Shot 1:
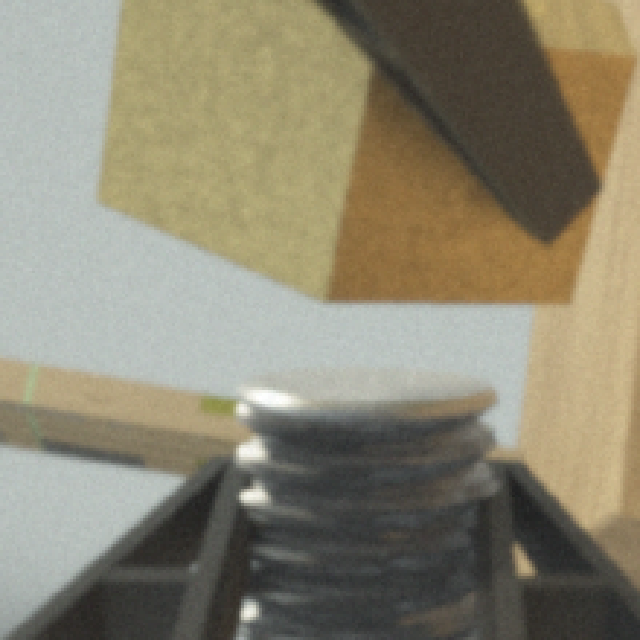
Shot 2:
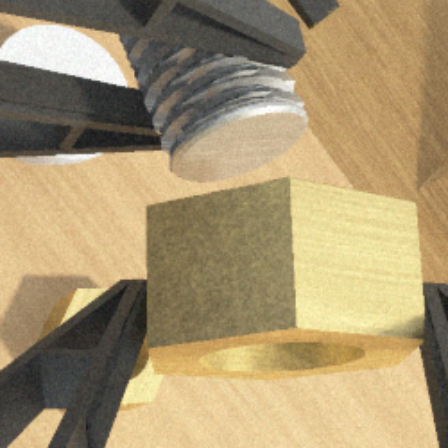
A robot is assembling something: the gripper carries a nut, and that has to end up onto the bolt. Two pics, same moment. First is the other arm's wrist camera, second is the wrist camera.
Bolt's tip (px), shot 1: (367, 383)
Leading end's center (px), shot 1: (346, 214)
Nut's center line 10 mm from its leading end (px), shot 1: (368, 100)
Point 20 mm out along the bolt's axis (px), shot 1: (369, 151)
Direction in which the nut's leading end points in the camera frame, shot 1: [-0.22, 0.87, 0.45]
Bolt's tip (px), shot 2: (242, 148)
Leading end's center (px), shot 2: (277, 226)
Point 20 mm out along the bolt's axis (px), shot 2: (288, 261)
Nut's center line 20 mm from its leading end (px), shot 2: (282, 355)
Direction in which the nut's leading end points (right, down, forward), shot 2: [-0.05, -0.97, 0.24]
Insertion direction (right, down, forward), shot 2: [-0.38, -0.90, 0.22]
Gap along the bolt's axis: 14.7 mm
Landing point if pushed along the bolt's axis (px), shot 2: (242, 142)
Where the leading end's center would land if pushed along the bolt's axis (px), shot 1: (345, 384)

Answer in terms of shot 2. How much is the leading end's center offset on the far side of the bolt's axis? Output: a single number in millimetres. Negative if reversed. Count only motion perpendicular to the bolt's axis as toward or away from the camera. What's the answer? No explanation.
-2.2

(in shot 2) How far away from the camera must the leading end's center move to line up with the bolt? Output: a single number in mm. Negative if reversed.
2.2
